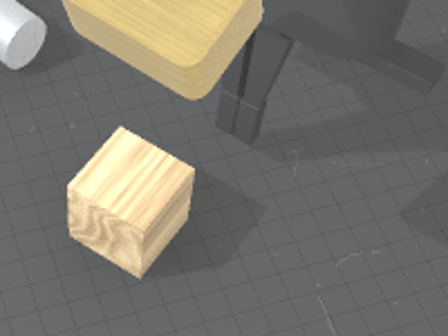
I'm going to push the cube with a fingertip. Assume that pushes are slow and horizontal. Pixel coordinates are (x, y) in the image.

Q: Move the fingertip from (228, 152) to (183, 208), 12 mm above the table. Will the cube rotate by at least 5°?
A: Yes.

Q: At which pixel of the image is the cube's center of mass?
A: (130, 203)

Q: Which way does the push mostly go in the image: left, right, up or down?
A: down
